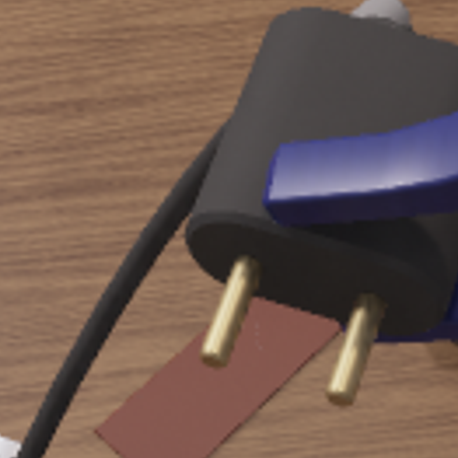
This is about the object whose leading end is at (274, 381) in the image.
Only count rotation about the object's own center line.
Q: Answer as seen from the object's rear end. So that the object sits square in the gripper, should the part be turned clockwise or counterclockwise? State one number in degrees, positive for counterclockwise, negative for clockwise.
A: -23.1
